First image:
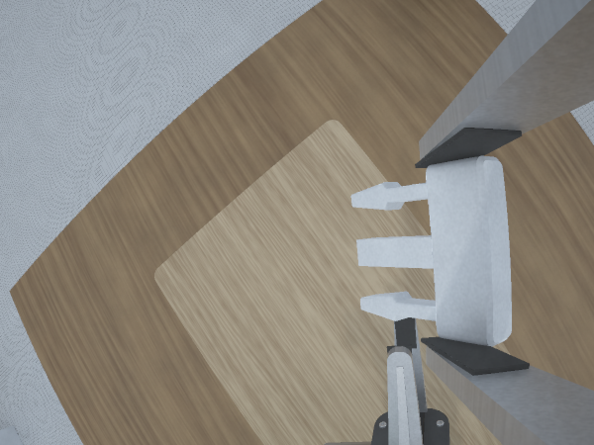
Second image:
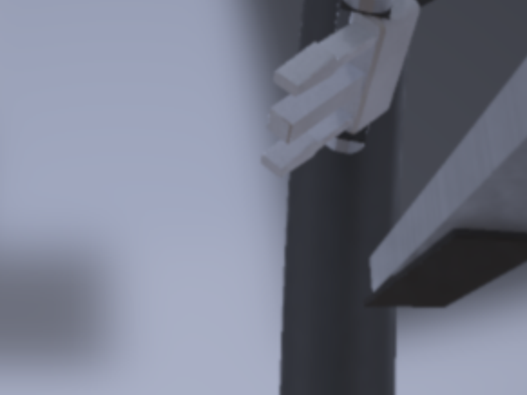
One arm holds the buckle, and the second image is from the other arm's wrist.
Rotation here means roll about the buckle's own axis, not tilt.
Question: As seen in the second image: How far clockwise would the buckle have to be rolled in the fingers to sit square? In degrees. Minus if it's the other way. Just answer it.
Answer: -5.1
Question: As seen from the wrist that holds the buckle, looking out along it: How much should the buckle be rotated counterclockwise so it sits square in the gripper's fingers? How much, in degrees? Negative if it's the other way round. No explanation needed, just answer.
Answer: -5.1
